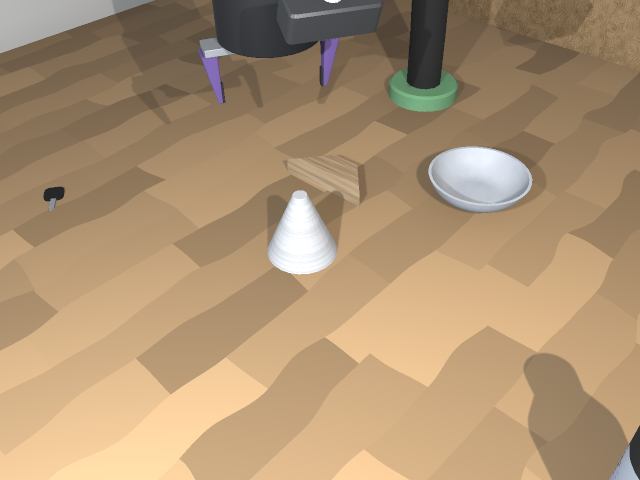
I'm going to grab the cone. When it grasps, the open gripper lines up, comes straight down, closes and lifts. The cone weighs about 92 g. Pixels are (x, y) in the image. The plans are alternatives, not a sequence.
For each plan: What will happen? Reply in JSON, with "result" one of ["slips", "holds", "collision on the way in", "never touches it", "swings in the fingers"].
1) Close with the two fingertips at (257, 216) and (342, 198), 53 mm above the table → {"result": "holds"}
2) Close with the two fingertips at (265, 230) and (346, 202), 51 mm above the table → {"result": "slips"}
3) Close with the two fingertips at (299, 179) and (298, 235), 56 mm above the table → {"result": "holds"}
